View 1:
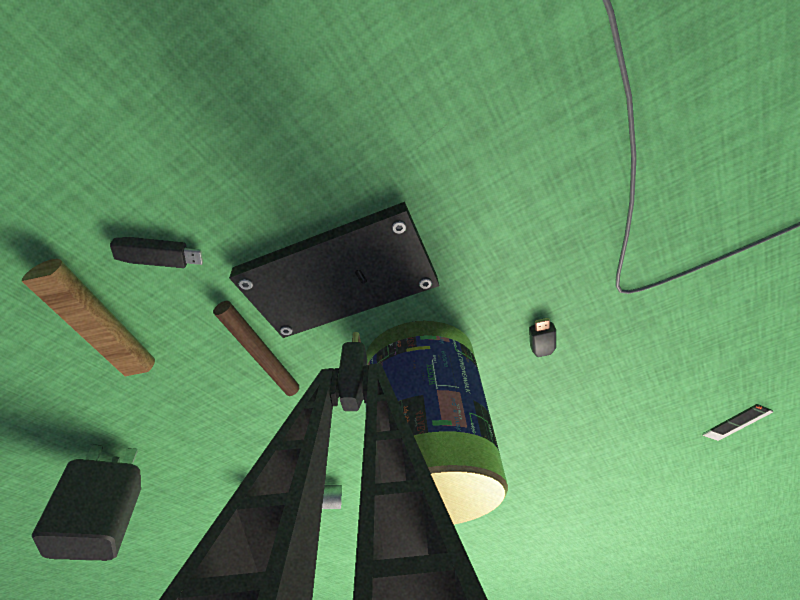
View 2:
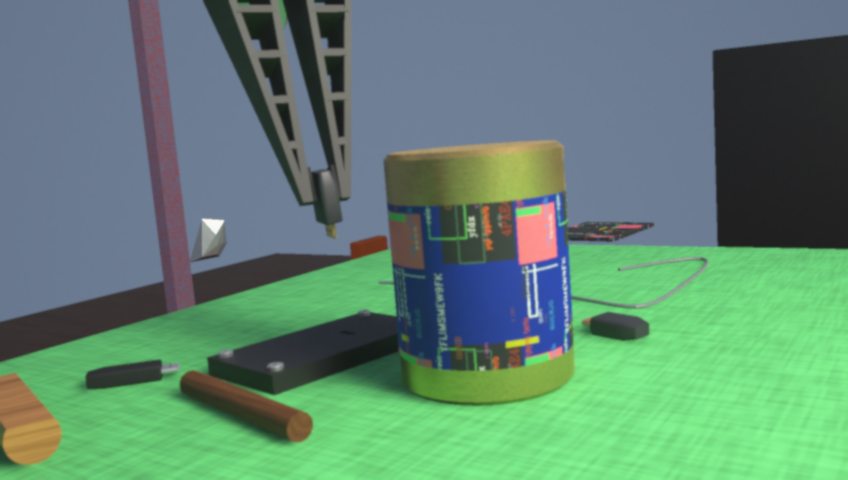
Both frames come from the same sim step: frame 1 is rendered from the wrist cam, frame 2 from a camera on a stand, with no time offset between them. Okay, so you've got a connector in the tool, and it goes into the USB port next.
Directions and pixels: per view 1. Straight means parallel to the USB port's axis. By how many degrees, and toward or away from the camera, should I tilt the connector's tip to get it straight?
4 degrees, away from the camera.
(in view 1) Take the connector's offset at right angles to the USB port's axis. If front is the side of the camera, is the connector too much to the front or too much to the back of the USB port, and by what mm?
Too much to the front, 4 mm.
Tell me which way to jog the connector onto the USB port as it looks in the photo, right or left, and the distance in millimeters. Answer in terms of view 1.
Right, 2 millimeters
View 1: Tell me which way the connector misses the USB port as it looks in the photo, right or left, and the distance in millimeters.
Left, 2 millimeters
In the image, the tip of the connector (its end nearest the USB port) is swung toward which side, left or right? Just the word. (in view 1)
right
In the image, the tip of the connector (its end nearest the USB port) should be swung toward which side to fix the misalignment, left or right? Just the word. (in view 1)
left
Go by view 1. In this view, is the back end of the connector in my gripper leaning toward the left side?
Yes
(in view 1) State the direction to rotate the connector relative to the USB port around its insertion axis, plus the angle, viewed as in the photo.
counterclockwise, 18°
